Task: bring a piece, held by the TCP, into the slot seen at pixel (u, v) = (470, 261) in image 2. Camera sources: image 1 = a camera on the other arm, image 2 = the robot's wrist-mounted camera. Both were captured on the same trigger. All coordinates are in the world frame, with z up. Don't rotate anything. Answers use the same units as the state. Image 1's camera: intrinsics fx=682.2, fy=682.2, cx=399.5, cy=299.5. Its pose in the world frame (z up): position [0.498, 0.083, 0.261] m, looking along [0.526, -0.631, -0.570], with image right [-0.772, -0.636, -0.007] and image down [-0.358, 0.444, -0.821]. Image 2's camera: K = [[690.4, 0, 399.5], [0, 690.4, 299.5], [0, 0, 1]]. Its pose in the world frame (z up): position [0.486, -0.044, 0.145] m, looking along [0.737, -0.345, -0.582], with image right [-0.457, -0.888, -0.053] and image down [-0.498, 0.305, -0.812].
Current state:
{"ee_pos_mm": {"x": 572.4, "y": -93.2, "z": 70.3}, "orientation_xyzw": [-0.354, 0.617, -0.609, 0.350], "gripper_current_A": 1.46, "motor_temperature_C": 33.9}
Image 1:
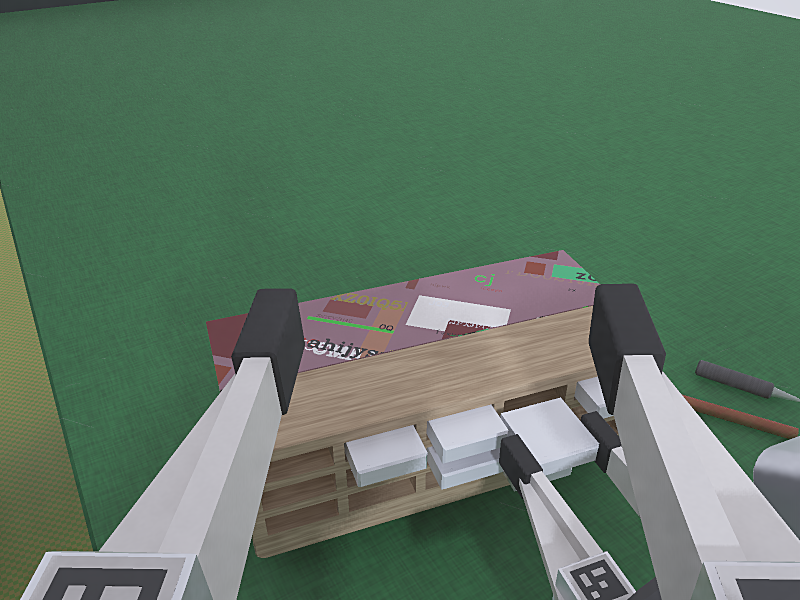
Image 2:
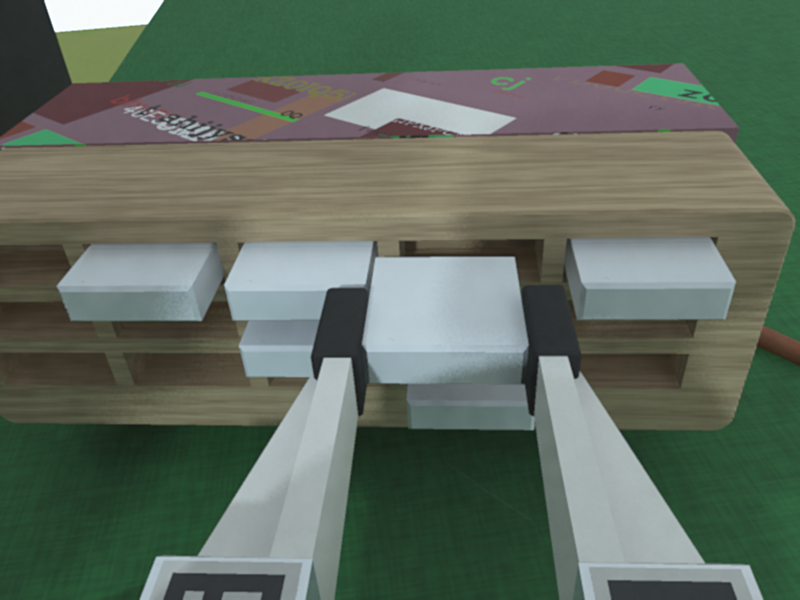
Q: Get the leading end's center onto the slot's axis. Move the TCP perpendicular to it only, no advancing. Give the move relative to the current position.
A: {"x": -2.7, "y": -4.4, "z": -0.2}
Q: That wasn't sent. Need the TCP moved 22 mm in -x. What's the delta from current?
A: {"x": -22.0, "y": 0.0, "z": 0.0}
